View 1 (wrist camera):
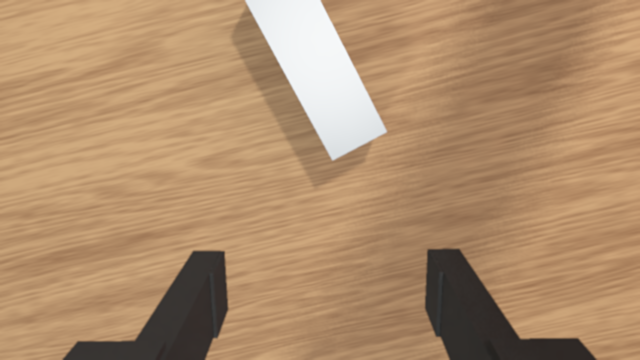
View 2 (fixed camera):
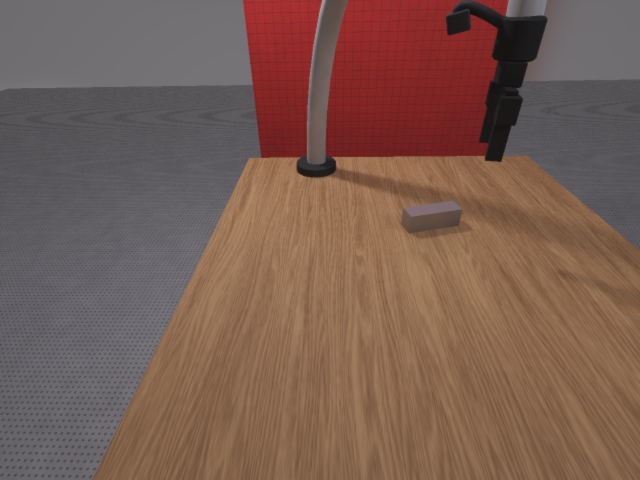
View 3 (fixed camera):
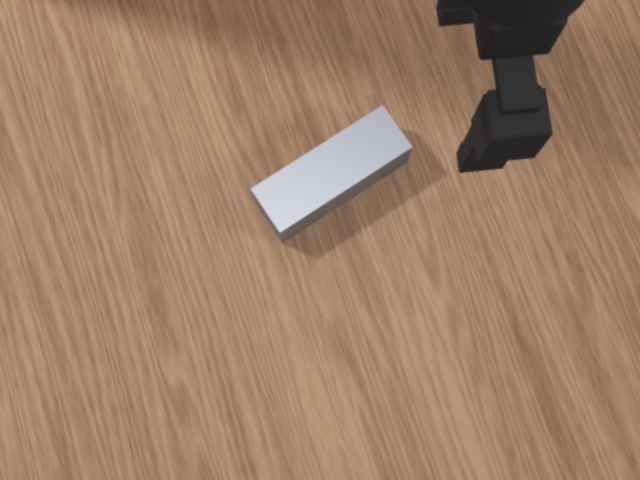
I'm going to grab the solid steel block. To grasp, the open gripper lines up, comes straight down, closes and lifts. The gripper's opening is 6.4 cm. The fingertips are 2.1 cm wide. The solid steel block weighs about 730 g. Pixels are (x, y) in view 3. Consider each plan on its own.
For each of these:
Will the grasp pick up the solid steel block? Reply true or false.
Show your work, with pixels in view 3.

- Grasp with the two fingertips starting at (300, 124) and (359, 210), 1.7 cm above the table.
Way in: clear.
The fingers overlap it by 1.6 cm from their tips.
Width at the pads: 3.0 cm
Once gripped, the pads press on it head-on.
Weight: about 730 g
Center of mass: (331, 175), 0.2 cm horizontally from the middle of where it's gripped
The pads can hold that.
Answer: true

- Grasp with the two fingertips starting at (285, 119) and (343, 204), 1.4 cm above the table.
Way in: clear.
The fingers overlap it by 1.9 cm from their tips.
Width at the pads: 3.0 cm
Once gripped, the pads press on it head-on.
Weight: about 730 g
Center of mass: (331, 175), 0.4 cm horizontally from the middle of where it's gripped
The pads can hold that.
Answer: true

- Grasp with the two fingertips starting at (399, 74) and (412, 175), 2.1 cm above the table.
Way in: clear.
The fingers overlap it by 1.1 cm from their tips.
They meet a corner or a slope.
That's too steep for friction to hold.
Answer: false

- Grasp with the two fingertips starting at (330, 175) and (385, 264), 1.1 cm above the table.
Way in: a finger hits the solid steel block at (345, 156).
Answer: false

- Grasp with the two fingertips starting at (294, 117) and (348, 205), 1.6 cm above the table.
Way in: clear.
The fingers overlap it by 1.7 cm from their tips.
Width at the pads: 3.0 cm
Once gripped, the pads press on it head-on.
Weight: about 730 g
Center of mass: (331, 175), 0.1 cm horizontally from the middle of where it's gripped
The pads can hold that.
Answer: true

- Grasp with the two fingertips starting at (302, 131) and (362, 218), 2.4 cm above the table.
Way in: clear.
The fingers overlap it by 0.9 cm from their tips.
Width at the pads: 3.0 cm
Once gripped, the pads press on it head-on.
Weight: about 730 g
Center of mass: (331, 175), 0.1 cm horizontally from the middle of where it's gripped
The pads can hold that.
Answer: true
